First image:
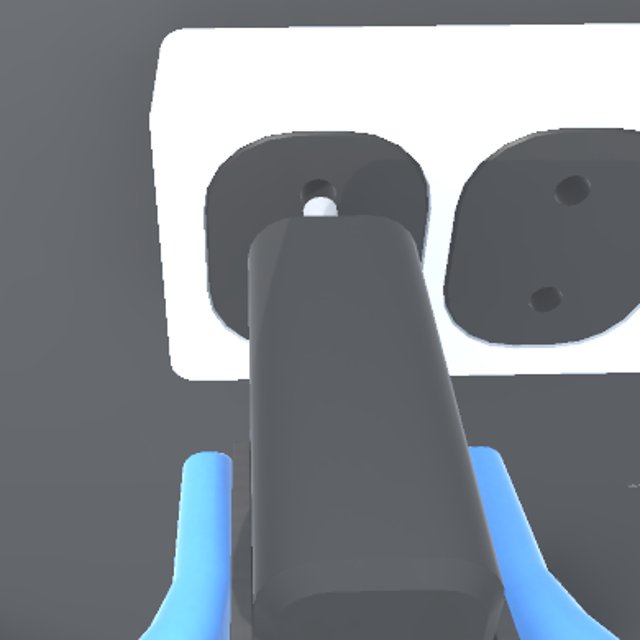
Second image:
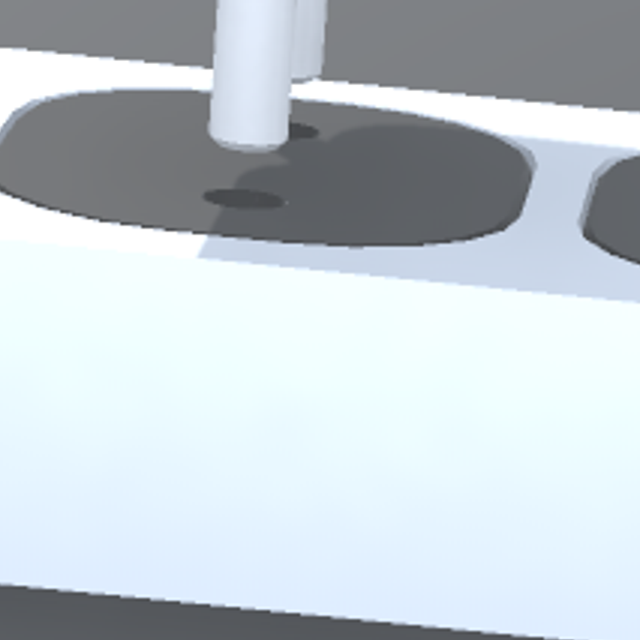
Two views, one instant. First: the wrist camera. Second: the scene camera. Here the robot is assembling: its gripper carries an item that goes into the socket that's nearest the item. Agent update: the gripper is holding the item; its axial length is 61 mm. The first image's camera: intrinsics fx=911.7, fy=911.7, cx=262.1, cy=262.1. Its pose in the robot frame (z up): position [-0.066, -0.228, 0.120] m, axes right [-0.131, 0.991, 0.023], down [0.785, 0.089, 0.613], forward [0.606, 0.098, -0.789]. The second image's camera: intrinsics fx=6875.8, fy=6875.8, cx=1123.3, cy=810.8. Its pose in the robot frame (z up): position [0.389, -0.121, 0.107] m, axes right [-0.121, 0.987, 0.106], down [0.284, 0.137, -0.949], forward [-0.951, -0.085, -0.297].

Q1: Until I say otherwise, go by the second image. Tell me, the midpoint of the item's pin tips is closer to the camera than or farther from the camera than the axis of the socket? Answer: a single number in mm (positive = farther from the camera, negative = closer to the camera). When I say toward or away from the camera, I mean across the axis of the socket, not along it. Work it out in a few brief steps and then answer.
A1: The second image: leading end at (265, 110), socket at (262, 163)
The first image: leading end at (317, 266), socket at (315, 251)
Let g be the gap along the axis, d the offset away from the second image's camera, and s the offset to the right in the second image
s ≈ 0.0 mm
In the second image it looks 3.0 mm out along the axis: 0.98 g + 0.22 d = 3.0
In the first image it looks 2.0 mm out along the axis: 0.61 g - 0.79 d + 0.02 s = 2.0
Solving: g = 3.1 mm, d = -0.1 mm
Answer: -0.1
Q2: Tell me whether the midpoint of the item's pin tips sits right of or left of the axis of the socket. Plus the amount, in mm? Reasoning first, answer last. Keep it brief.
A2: Leading end at (265, 110), socket at (262, 163)
Gap along the axis ≈ 3.1 mm
Pushed straight in, it lands at (262, 164)
Its miss has a component of 0.1 px left
Scale that way ≈ 17.55 px/mm
Offset = 0.1 / 17.55 = 0.0 mm
Answer: 0.0 mm
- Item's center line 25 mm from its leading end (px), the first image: (332, 400)
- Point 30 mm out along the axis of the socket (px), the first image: (333, 411)
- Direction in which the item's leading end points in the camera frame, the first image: [-0.02, -0.61, 0.79]
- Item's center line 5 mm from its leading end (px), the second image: (271, 24)
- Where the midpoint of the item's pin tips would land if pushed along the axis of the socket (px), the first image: (315, 252)
